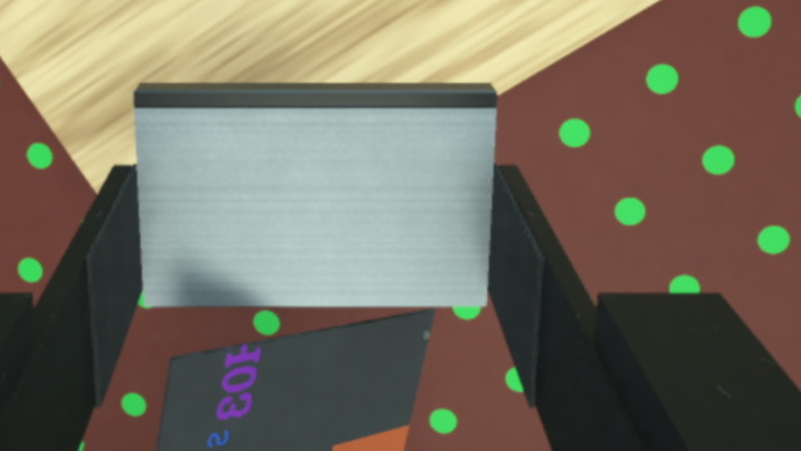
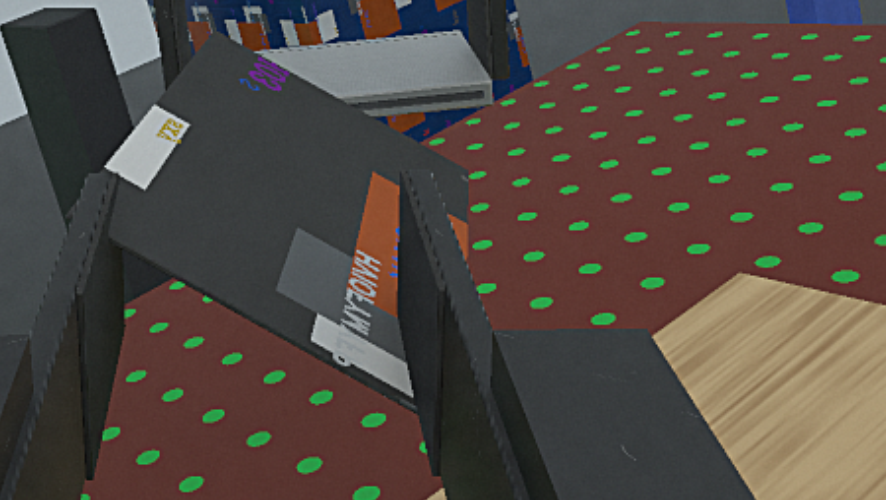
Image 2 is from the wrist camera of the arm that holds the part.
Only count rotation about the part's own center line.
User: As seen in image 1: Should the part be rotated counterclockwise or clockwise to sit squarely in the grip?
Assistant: clockwise

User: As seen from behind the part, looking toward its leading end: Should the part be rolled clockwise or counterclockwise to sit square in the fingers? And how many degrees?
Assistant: 28° counterclockwise
